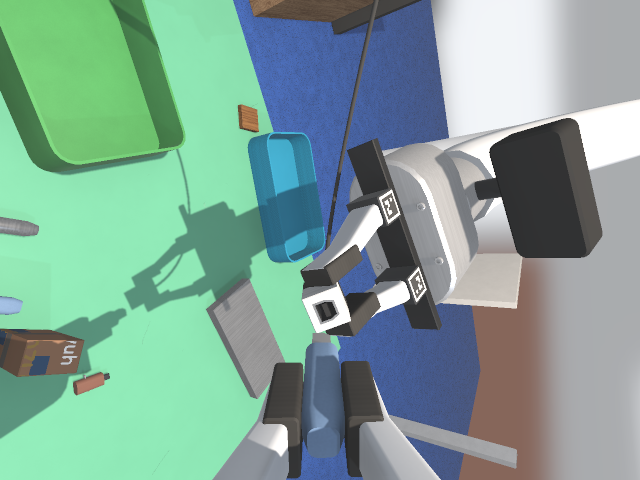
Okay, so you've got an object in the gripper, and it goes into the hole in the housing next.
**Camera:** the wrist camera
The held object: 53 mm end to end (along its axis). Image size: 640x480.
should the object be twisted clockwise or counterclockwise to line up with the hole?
counterclockwise
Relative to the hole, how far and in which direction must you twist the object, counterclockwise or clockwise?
Twist it 20° counterclockwise.
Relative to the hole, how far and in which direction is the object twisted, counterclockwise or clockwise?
It's twisted 20° clockwise.
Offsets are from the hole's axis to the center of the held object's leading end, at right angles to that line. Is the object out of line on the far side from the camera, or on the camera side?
On the far side from the camera, 8.0 mm.
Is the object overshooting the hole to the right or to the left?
left
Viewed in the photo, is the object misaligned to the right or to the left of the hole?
Left
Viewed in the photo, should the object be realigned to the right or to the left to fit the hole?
Right
